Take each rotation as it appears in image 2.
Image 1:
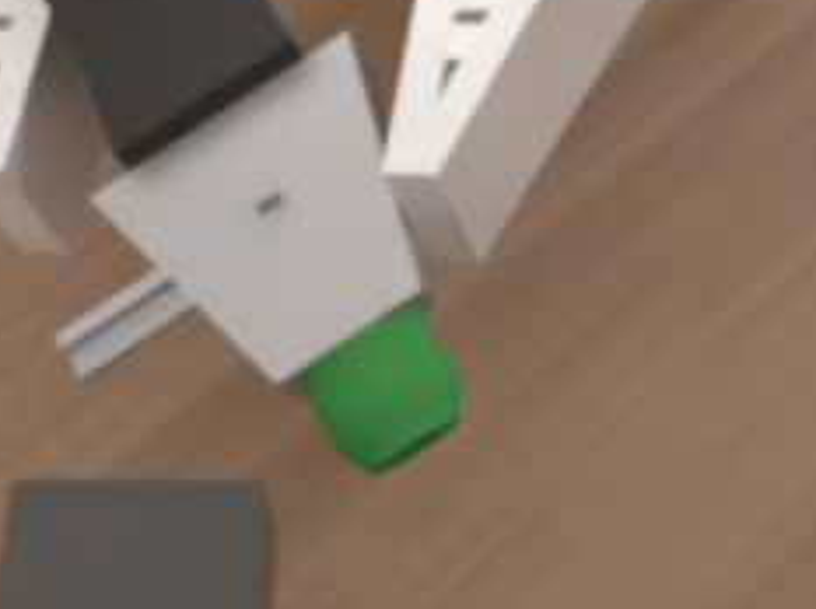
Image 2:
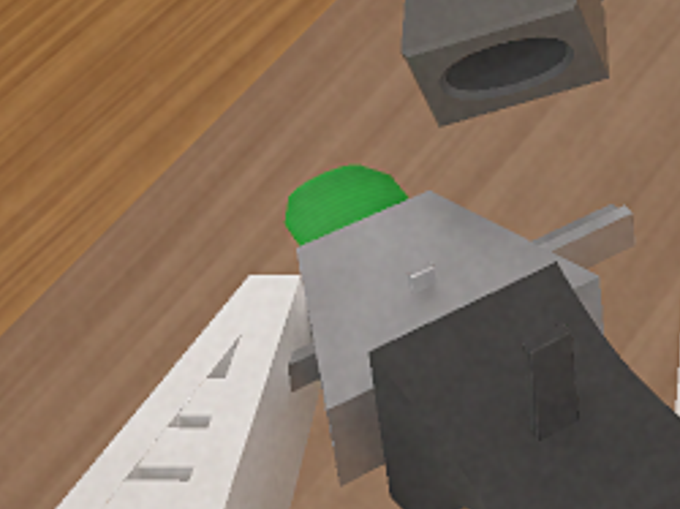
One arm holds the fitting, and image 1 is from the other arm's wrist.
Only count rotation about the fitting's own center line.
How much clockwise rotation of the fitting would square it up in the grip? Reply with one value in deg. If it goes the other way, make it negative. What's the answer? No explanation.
2
